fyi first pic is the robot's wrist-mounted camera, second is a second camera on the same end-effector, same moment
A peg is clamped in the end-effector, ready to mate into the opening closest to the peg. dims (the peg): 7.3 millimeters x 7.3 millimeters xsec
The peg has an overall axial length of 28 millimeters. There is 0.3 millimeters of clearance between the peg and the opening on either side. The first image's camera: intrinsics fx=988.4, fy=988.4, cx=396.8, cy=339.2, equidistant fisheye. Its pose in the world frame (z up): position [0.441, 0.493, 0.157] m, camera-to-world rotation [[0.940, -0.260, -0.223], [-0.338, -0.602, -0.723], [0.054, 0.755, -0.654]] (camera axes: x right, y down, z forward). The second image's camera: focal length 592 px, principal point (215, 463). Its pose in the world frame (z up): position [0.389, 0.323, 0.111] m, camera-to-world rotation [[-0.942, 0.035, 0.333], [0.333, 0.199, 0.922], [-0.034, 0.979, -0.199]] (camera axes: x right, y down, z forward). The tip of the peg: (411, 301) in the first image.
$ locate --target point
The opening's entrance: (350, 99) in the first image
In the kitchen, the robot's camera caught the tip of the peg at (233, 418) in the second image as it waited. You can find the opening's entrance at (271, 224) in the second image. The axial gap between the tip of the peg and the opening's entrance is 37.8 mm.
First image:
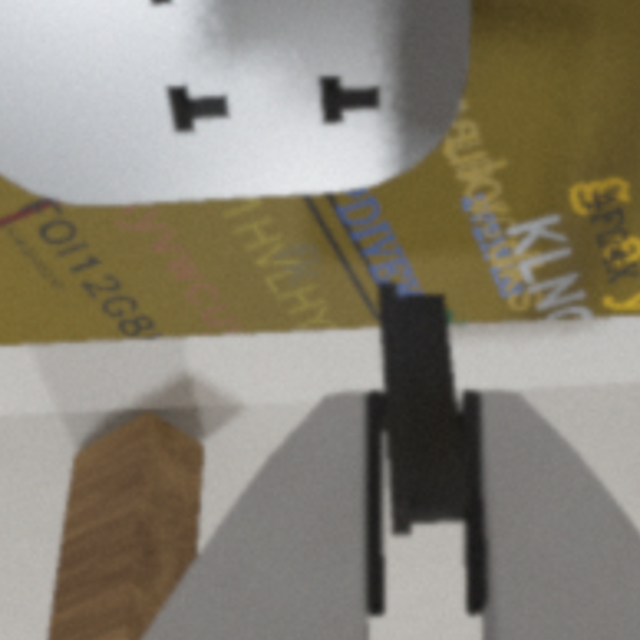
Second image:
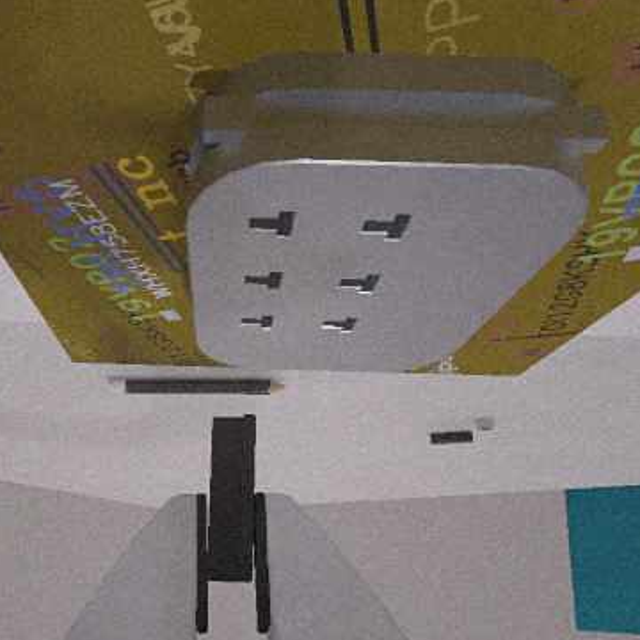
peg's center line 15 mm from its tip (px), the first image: (420, 410)
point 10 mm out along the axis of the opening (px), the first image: (351, 143)
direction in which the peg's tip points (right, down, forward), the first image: [-0.05, -0.75, 0.65]
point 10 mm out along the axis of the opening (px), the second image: (270, 273)
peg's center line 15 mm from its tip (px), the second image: (231, 505)
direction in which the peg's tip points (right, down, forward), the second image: [0.03, -0.98, 0.20]
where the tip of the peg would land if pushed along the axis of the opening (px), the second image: (239, 221)
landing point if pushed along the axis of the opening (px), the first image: (393, 101)
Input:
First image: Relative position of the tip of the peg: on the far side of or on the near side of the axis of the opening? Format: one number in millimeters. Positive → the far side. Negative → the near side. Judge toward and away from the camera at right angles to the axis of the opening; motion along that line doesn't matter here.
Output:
0.8
